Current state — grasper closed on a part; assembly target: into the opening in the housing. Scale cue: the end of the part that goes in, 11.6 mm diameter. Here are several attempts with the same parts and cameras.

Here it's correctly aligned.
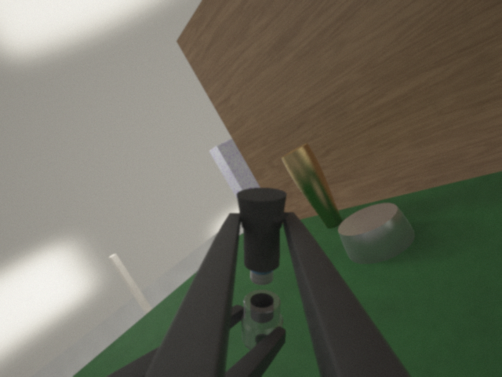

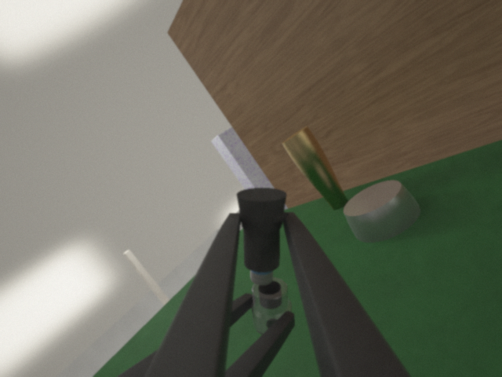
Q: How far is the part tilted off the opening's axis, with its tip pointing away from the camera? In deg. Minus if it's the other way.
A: -3

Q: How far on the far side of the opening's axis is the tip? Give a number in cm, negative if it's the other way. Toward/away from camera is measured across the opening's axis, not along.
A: -0.57

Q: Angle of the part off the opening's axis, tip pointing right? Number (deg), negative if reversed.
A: -5
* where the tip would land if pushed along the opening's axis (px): (263, 295)

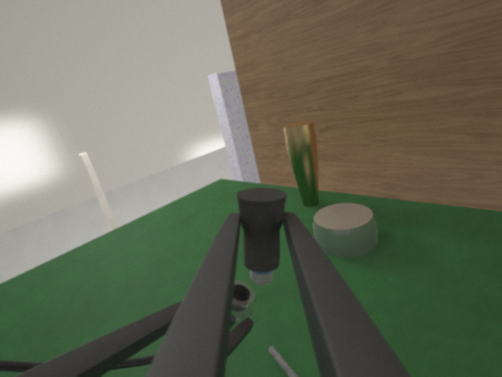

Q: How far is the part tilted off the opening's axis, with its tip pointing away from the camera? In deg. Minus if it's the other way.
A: -8

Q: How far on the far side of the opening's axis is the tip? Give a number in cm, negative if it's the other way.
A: -1.11

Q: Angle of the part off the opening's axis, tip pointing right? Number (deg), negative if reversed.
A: +20
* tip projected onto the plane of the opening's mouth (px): (247, 312)

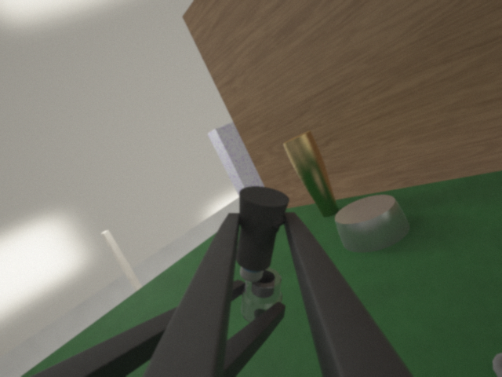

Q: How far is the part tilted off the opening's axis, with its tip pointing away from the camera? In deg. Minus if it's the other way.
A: +3

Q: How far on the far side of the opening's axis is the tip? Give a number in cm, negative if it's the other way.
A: -0.38

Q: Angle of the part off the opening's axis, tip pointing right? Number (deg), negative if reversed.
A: -5
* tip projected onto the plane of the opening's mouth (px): (250, 279)

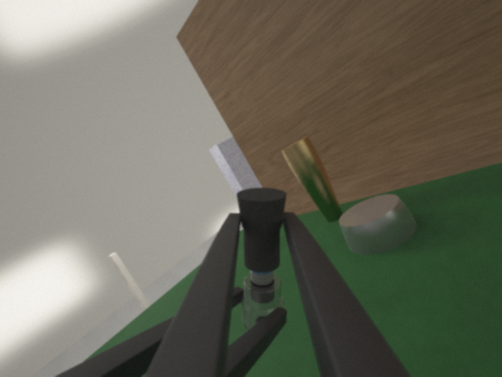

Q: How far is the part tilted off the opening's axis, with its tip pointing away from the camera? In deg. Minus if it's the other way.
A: 0

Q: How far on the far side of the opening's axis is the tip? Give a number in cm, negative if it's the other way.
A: 0.00

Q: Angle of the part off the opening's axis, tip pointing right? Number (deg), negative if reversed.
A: 0
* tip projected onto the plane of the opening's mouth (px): (262, 280)

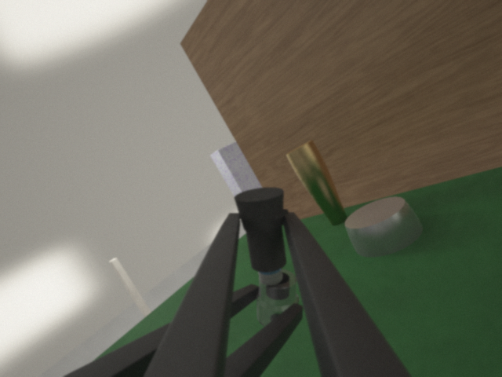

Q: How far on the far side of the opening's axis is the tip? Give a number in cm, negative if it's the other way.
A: -0.29

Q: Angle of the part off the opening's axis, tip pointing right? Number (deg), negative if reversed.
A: +8
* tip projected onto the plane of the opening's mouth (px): (271, 280)

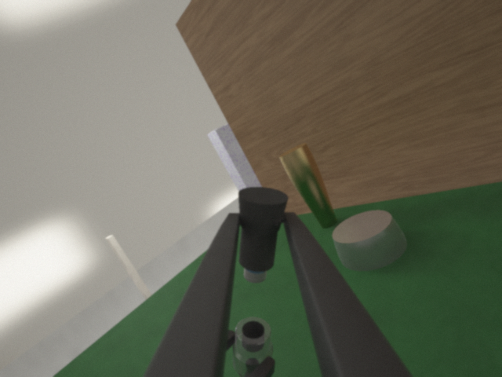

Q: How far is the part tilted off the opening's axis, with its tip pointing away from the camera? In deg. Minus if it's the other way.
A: 0

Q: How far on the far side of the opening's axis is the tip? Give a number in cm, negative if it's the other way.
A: +0.42

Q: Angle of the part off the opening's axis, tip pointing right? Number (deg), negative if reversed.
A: -4
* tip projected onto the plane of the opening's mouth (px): (253, 323)

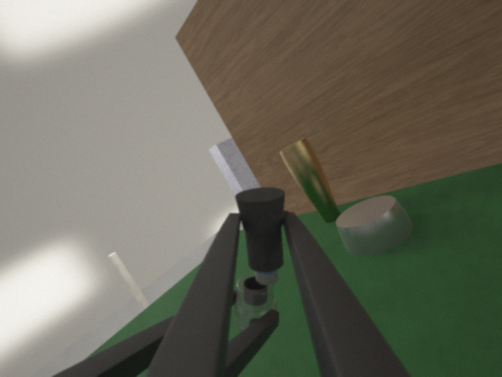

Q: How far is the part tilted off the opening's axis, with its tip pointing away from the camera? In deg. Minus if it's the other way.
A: 0

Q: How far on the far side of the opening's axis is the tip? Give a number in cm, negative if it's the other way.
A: -0.01

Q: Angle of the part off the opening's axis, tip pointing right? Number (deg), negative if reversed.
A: +5
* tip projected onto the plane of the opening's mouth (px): (267, 283)
